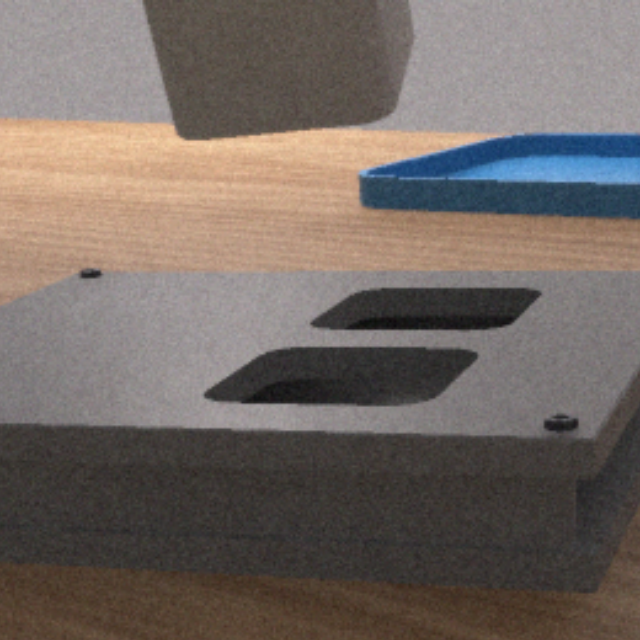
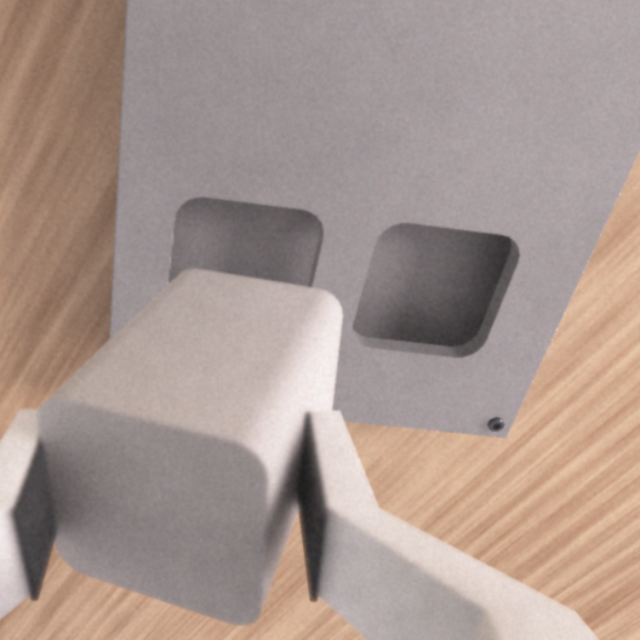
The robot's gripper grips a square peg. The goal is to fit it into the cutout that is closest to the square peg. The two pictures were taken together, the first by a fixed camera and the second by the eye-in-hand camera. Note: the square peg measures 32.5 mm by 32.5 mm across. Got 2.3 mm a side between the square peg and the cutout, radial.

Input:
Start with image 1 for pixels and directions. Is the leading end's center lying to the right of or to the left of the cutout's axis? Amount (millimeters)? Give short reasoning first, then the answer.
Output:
Leading end at (298, 82), cutout at (344, 374)
Gap along the axis ≈ 44.0 mm
Pushed straight in, it lands at (318, 373)
Its miss has a component of 26.2 px to the left
Scale that way ≈ 6.39 px/mm
Offset = 26.2 / 6.39 = 4.1 mm
So: 4.1 mm left

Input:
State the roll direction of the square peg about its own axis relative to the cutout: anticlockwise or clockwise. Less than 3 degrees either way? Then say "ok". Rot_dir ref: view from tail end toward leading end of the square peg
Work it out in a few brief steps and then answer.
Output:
Across its leading end, its midline runs from (193, 93) to (405, 71)
Matched to the cutout, that would run from (196, 87) to (403, 77)
So it's rolled about 7° anticlockwise
So: anticlockwise

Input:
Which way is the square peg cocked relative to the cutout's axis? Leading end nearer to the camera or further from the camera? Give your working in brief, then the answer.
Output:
If it were straight, the square peg would be seen about 86° from end-on
It's seen about 67° from end-on
Its tail end leans 86 - 67 = 19° nearer to the camera, so its leading end points further from the camera
So: further

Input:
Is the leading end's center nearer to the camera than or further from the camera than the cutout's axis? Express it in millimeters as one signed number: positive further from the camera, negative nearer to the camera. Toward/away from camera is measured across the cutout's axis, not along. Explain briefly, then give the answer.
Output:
Image 1: leading end at (298, 82), cutout at (344, 374)
Image 2: leading end at (252, 355), cutout at (242, 271)
Let g be the gap along the axis, d the offset away from image 1's camera, and s the offset to the right in image 1
s ≈ -4.1 mm
In image 1 it looks 43.2 mm out along the axis: 0.97 g + 0.23 d = 43.2
In image 2 it looks 1.2 mm across the axis (right is positive): 0.99 d + 0.14 s = 1.2
Solving: g = 44.1 mm, d = 1.8 mm
So: +1.8
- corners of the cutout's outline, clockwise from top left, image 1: (189, 402), (273, 346), (487, 348), (428, 407)
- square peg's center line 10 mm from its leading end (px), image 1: (284, 17)
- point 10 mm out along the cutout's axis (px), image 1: (340, 310)
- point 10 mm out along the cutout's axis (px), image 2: (243, 290)
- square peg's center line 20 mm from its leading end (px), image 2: (215, 412)
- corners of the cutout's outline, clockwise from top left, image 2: (176, 193), (329, 212), (300, 340), (163, 324)
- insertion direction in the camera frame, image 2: [0.00, -0.51, 0.86]
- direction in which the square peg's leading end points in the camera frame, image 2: [0.35, -0.43, 0.83]
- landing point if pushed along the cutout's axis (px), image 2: (246, 255)
